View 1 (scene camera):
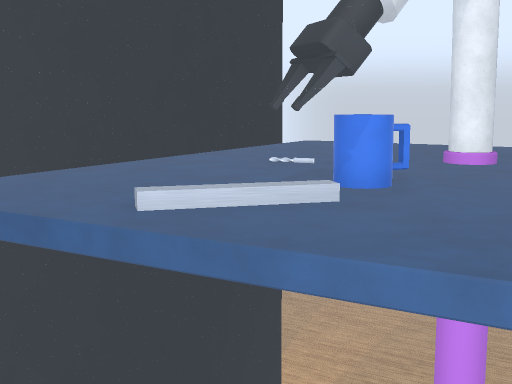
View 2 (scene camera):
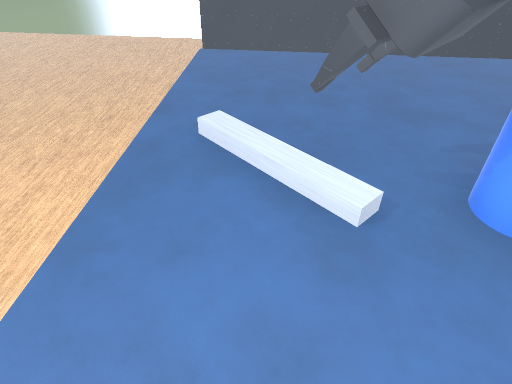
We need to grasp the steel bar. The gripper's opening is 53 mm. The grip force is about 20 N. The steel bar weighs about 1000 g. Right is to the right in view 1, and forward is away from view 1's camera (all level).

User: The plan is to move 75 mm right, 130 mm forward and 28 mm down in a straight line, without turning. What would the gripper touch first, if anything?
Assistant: The mug
